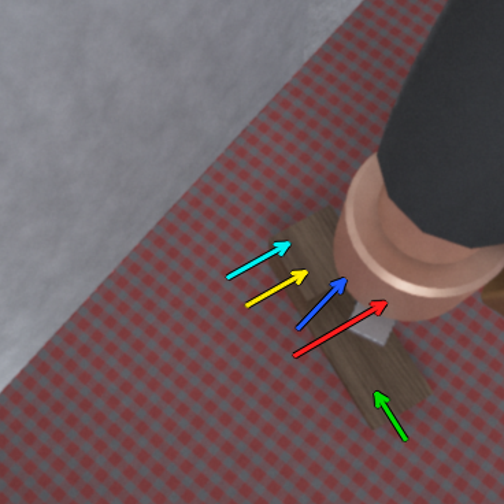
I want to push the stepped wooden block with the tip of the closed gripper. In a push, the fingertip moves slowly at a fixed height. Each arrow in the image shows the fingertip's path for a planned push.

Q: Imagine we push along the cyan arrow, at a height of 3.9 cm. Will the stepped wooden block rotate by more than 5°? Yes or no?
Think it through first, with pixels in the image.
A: The push goes from (228, 277) to (287, 244).
In the image, it goes mostly right.
The center of mass is at (331, 293). Projected to the push's height, it's at (334, 285).
The push's line passes above the center of mass.
Pushing right, above the center of mass, turns it clockwise.
Answer: Yes
